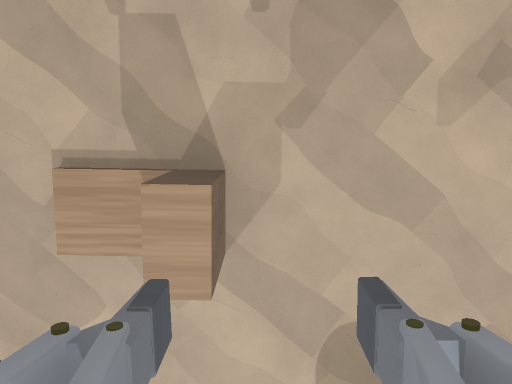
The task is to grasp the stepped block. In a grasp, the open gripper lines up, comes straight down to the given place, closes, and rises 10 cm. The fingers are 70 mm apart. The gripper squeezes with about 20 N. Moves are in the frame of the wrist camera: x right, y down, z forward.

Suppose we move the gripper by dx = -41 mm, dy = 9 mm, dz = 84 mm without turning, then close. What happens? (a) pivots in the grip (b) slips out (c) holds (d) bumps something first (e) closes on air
c

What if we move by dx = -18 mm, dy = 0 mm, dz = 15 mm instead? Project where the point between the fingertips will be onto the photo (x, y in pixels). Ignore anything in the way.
(219, 298)

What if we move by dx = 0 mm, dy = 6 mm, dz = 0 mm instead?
(263, 324)

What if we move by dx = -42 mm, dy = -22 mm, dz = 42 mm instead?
(175, 237)

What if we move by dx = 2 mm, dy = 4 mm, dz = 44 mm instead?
(265, 289)

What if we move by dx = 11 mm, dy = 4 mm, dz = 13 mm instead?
(290, 308)
